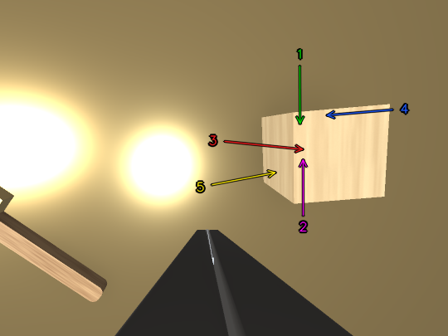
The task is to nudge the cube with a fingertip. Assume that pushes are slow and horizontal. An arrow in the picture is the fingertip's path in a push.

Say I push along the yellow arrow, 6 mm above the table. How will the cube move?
It slides, and turns counterclockwise by about 20° (seen from above).
